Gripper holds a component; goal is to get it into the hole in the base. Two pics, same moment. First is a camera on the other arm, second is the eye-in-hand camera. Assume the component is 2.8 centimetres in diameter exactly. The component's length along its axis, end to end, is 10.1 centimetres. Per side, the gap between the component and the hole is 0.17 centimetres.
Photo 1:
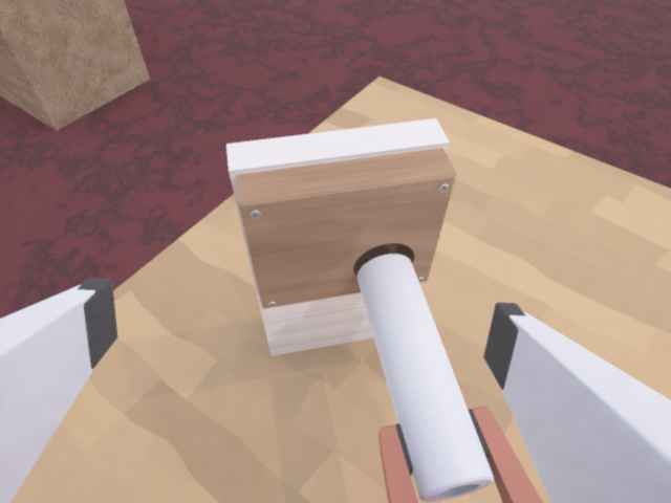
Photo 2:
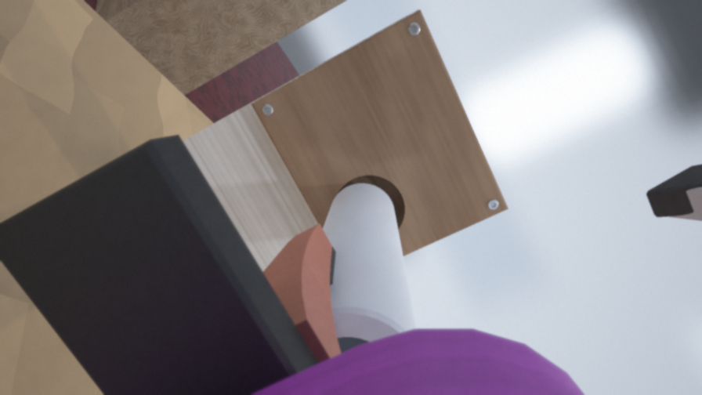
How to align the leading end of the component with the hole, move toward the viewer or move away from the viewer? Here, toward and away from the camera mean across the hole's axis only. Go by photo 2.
Toward

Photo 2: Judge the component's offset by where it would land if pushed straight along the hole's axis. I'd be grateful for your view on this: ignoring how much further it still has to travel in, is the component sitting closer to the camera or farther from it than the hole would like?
farther

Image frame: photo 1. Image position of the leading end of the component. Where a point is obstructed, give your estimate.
(384,271)

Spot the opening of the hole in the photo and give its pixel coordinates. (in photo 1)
(384,263)

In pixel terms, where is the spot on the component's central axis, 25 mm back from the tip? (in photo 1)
(398,314)

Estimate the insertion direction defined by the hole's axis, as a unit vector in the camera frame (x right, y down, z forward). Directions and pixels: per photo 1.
[-0.20, -0.76, 0.61]

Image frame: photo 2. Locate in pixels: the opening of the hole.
(369,210)

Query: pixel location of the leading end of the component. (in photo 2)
(362,214)

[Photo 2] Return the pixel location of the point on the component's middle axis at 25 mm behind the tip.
(360,234)

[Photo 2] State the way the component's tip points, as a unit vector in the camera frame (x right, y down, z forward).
[0.05, -0.25, 0.97]

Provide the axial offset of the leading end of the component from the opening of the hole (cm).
0.25 cm

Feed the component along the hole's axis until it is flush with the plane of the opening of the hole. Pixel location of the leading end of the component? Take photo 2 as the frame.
(362,213)

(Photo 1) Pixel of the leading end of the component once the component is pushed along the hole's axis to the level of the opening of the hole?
(383,267)
